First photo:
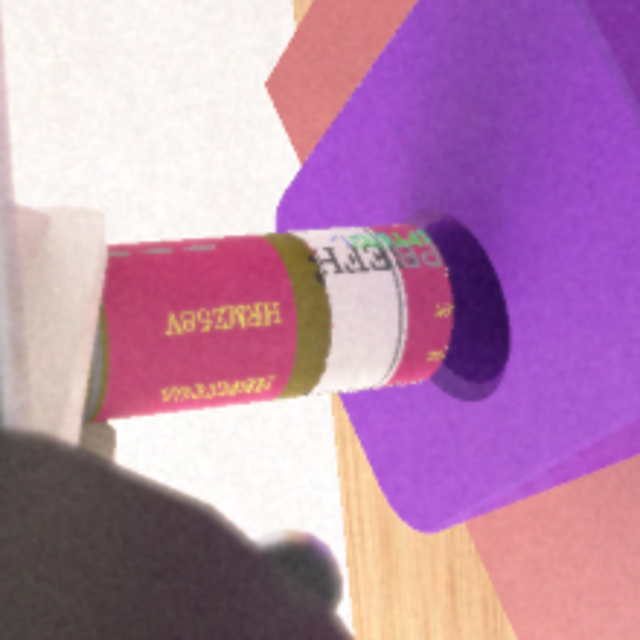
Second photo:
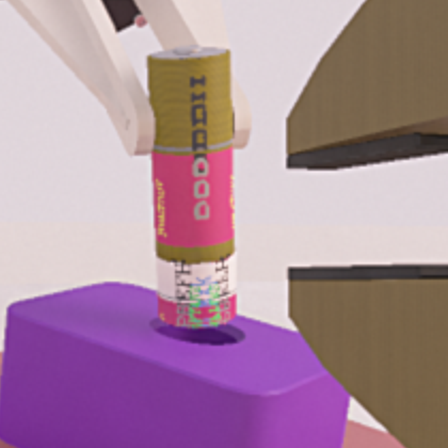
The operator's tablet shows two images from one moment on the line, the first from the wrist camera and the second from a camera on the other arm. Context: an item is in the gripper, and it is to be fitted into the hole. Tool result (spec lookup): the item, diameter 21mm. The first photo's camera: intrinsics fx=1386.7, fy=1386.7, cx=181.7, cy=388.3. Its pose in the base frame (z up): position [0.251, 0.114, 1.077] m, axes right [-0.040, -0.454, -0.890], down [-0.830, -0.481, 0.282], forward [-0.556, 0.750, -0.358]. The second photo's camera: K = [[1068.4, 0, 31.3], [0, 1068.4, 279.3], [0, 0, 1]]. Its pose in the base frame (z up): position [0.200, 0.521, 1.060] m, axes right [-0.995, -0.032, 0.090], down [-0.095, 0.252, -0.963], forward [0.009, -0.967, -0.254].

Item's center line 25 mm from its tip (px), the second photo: (194, 225)
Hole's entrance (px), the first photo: (446, 306)
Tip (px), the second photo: (197, 314)
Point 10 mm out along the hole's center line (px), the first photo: (383, 326)
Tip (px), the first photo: (408, 303)
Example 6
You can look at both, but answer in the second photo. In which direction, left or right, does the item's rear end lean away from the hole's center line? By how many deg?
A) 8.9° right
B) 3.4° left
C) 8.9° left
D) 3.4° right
C
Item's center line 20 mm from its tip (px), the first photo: (273, 316)
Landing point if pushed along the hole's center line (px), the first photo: (438, 294)
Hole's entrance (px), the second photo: (197, 329)
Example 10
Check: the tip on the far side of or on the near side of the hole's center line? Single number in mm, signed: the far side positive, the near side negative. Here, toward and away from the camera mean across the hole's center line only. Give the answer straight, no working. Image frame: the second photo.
-2.0
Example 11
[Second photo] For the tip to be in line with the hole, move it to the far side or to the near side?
Far side
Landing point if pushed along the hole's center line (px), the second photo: (194, 331)
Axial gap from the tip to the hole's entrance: 4.8 mm
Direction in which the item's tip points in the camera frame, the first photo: [0.91, -0.11, 0.39]
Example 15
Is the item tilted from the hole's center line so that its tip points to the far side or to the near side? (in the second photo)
Far side
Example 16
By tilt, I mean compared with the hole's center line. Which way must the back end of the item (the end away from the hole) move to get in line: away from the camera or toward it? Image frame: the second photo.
Away from the camera
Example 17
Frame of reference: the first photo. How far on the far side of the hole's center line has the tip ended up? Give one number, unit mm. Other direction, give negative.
1.0
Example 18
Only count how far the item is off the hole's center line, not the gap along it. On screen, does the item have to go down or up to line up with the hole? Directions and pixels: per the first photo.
Down
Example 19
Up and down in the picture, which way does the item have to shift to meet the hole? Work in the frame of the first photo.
Down
